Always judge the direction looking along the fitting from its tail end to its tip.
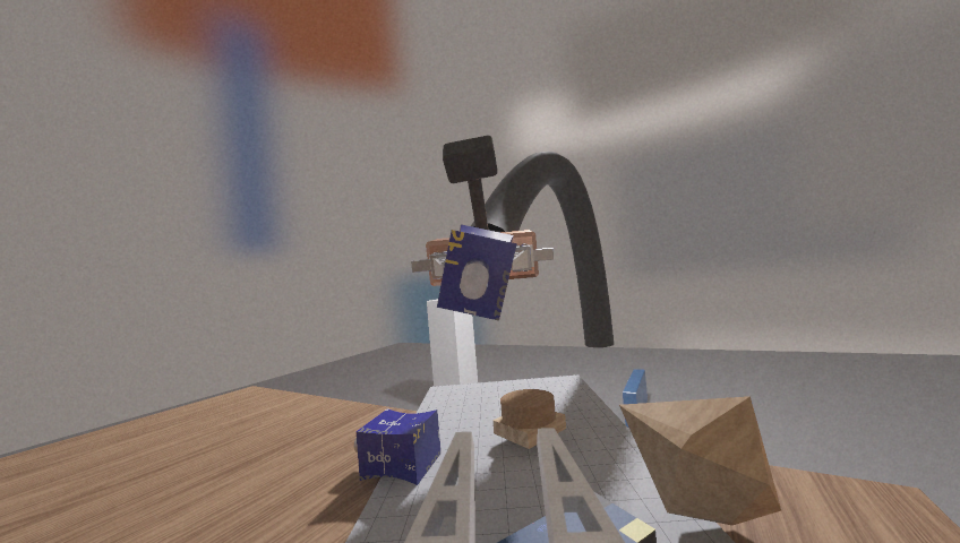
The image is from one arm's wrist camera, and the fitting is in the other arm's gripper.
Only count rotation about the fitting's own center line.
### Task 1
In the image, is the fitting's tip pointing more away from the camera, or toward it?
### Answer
Toward
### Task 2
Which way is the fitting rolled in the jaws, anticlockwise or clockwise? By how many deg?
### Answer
18 deg anticlockwise
